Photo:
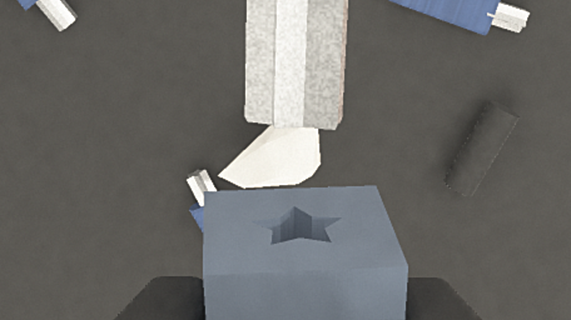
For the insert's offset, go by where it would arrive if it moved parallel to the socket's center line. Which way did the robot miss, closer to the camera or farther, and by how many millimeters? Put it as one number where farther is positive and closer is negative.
-5.1 mm

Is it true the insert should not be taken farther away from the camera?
No

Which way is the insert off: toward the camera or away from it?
Toward the camera, 5.1 mm.

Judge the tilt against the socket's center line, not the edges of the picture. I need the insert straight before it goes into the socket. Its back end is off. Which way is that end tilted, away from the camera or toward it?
Away from the camera.

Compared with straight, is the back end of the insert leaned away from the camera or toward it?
Away from the camera

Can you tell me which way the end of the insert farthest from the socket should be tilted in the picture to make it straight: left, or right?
Left
